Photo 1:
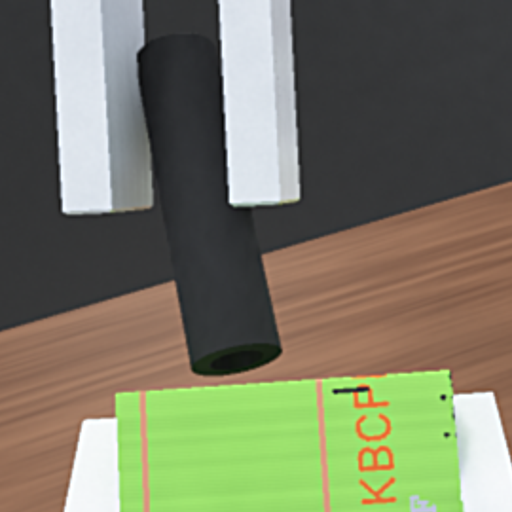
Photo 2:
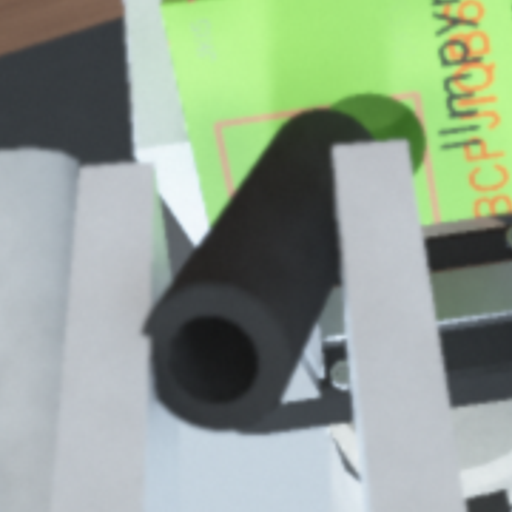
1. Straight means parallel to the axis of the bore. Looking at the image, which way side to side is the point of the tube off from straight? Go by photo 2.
Right
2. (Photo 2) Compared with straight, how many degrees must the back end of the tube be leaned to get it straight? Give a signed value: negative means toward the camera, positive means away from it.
+12°
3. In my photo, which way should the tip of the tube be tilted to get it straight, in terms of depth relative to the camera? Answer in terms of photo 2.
Toward the camera
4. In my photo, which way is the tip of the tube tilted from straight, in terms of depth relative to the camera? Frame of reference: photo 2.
Away from the camera
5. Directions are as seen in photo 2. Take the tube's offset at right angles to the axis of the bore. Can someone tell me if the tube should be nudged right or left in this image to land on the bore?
It should be nudged right.
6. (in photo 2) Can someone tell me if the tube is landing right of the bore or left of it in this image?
It's landing left of it.
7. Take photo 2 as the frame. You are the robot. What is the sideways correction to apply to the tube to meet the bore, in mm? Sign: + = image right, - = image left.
+4.6 mm
